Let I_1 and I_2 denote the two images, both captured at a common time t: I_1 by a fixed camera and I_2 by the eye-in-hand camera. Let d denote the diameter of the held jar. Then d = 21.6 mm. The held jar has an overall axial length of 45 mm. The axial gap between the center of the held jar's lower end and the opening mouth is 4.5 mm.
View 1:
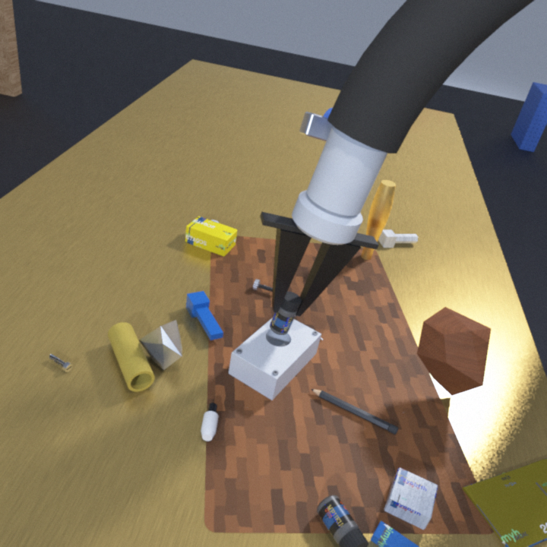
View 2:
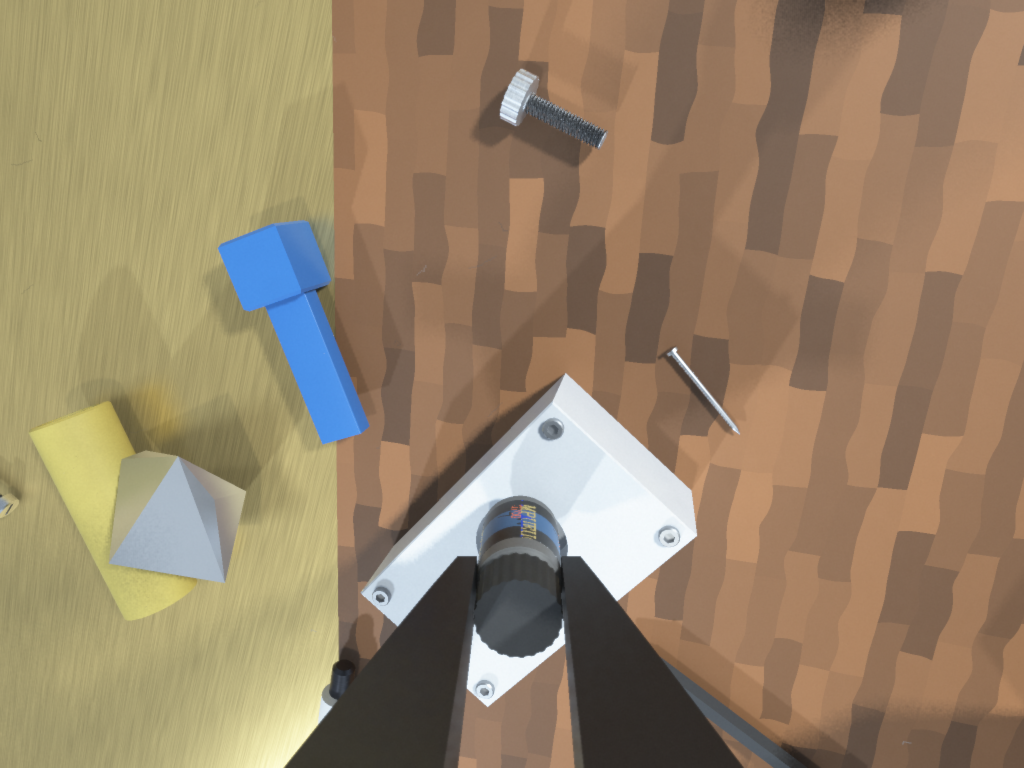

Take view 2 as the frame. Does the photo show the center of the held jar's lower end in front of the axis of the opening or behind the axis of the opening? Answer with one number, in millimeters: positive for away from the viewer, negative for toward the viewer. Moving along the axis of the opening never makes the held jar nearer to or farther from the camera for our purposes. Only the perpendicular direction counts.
-8.1

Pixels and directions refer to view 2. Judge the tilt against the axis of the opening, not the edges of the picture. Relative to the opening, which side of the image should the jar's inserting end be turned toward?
Right

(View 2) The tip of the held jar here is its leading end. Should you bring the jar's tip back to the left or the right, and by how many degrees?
The right, 9°

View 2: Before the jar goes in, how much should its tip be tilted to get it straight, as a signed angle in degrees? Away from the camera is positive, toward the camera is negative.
-4°
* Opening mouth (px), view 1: x=278, y=337
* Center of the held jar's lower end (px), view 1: x=278, y=329
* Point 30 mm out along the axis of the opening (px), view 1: x=283, y=316
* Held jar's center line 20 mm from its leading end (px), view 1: x=284, y=315
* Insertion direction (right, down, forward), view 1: [-0.16, 0.81, 0.56]
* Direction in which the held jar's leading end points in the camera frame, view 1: [-0.32, 0.80, 0.51]
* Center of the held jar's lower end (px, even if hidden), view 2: x=520, y=526
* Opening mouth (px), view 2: x=521, y=544
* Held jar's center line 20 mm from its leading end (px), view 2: x=519, y=562
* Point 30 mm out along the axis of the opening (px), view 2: x=500, y=602
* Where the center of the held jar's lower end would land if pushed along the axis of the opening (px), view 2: x=522, y=519
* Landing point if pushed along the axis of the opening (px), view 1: x=277, y=332

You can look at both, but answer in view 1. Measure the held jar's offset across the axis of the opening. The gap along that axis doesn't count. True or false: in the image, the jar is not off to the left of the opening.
False

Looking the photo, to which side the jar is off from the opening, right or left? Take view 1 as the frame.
Left
